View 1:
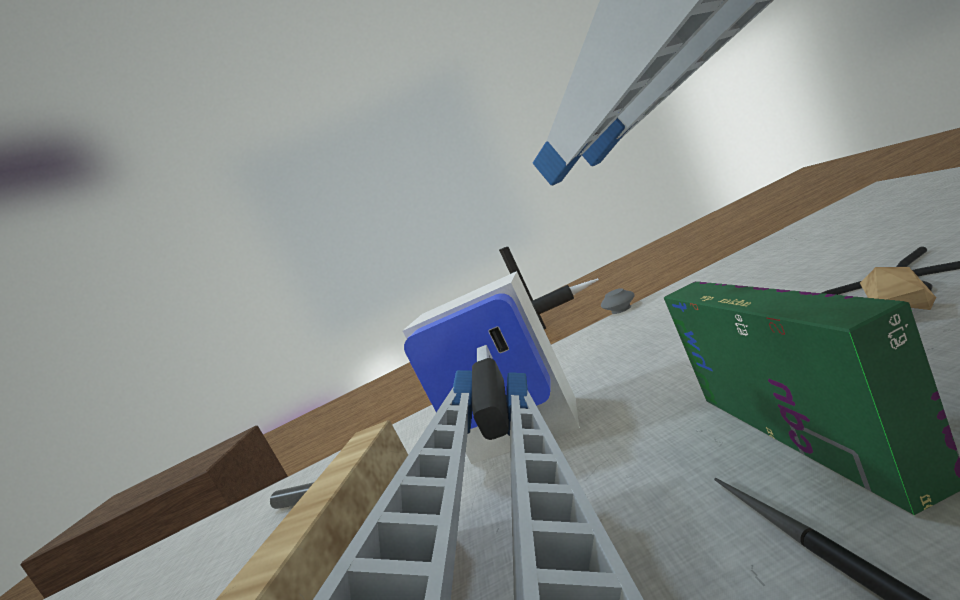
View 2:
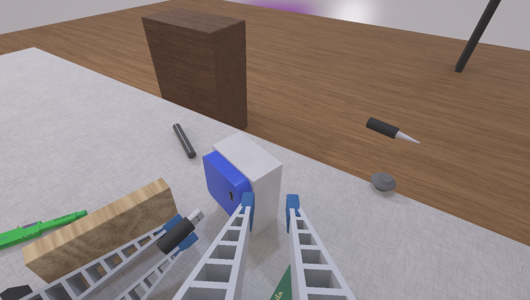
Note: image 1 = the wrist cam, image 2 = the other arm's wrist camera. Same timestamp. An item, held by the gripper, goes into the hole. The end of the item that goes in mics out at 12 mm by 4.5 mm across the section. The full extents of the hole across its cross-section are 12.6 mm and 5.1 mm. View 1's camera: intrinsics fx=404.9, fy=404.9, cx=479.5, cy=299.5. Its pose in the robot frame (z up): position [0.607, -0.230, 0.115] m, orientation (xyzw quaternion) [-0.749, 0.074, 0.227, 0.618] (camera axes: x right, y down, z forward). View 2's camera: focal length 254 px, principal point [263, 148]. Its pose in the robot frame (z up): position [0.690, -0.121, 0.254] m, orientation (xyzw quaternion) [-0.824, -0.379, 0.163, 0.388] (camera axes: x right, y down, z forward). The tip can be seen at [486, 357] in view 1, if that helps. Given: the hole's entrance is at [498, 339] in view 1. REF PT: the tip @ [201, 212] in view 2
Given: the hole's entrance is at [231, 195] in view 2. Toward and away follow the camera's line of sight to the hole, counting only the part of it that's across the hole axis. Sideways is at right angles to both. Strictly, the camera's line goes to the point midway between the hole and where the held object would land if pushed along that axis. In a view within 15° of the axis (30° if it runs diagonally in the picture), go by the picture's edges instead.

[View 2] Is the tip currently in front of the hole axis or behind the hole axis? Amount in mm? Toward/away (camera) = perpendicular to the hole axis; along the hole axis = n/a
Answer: in front, 2.3 mm

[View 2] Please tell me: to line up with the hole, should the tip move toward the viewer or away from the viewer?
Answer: away

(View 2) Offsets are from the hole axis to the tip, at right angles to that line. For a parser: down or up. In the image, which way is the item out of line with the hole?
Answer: up

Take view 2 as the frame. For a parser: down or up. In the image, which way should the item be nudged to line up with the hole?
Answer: down

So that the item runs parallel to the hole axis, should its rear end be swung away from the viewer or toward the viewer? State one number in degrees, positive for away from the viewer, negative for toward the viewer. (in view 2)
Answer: -8

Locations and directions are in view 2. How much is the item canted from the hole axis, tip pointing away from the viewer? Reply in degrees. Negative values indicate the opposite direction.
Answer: -8

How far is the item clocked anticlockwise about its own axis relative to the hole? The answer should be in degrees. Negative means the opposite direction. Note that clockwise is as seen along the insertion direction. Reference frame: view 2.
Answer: -4

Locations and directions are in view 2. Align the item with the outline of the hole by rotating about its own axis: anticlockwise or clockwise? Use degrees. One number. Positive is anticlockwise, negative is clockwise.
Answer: 4

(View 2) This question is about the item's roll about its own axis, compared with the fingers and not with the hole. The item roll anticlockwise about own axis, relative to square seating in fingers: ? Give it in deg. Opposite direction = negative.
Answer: 24
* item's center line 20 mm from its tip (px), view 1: [488, 385]
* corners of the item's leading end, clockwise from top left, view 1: [476, 348], [486, 344], [497, 367], [487, 370]
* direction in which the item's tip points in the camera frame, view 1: [-0.02, -0.38, 0.92]
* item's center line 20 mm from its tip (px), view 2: [183, 229]
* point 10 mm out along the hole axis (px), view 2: [222, 201]
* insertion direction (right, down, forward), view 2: [0.75, -0.41, 0.52]
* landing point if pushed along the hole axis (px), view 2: [231, 193]
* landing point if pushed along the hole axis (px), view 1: [496, 335]
